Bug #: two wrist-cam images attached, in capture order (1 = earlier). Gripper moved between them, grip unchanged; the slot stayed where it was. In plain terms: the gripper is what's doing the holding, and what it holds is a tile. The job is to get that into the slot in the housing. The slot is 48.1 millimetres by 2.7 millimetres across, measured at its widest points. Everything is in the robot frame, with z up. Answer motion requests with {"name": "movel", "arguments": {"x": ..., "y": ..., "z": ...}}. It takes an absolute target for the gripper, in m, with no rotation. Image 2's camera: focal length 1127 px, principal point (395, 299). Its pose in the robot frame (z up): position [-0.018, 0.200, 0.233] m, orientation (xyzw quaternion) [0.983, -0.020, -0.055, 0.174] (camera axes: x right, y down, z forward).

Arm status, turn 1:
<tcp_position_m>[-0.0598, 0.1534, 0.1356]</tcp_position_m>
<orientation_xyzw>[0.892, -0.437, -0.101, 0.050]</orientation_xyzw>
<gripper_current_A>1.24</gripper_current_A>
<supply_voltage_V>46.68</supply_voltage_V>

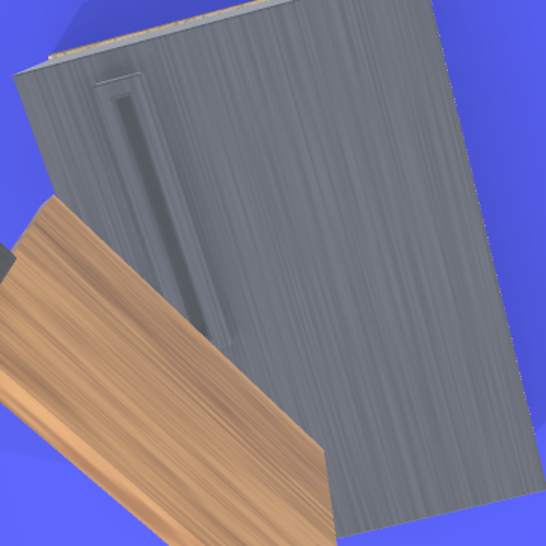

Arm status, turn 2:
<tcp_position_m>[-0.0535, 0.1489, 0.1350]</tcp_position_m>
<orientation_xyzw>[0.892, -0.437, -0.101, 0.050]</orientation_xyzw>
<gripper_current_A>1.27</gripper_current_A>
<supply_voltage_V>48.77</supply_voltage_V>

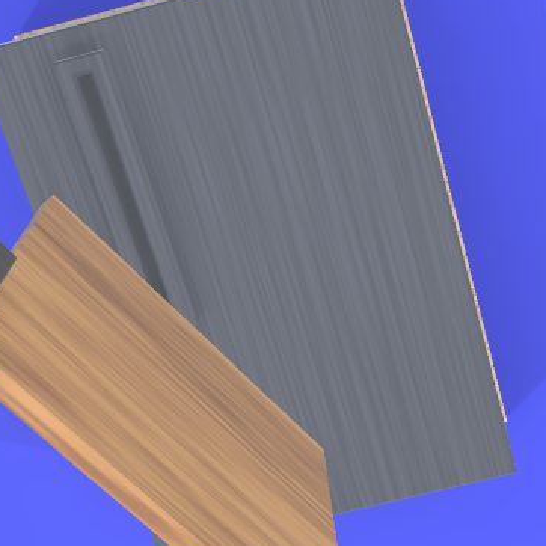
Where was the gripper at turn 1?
[-0.0598, 0.1534, 0.1356]
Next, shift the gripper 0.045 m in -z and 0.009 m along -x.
{"name": "movel", "arguments": {"x": -0.0625, "y": 0.1489, "z": 0.0900}}
